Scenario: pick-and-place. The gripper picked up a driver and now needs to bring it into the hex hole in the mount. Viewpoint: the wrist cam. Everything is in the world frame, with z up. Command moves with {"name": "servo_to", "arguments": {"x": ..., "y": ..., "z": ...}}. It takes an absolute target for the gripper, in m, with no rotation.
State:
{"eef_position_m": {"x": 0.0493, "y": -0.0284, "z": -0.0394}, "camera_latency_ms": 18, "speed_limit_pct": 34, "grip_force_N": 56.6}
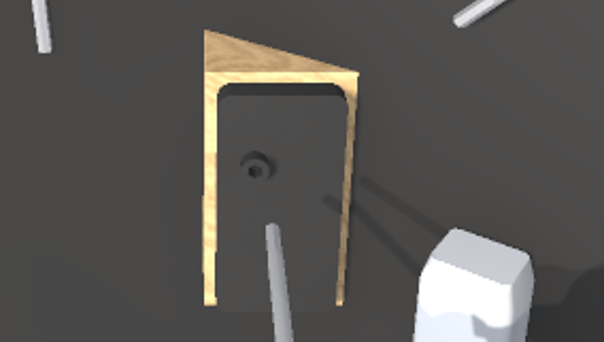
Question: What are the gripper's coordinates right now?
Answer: {"x": 0.0493, "y": -0.0284, "z": -0.0394}
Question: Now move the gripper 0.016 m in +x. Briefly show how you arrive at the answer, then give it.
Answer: Now at {"x": 0.0493, "y": -0.0284, "z": -0.0394}
Move by {"x": 0.0160, "y": 0.0000, "z": 0.0000}
x: 0.0493 + 0.0160 = 0.0653
y: -0.0284 + 0.0000 = -0.0284
z: -0.0394 + 0.0000 = -0.0394
=> {"name": "servo_to", "arguments": {"x": 0.0653, "y": -0.0284, "z": -0.0394}}
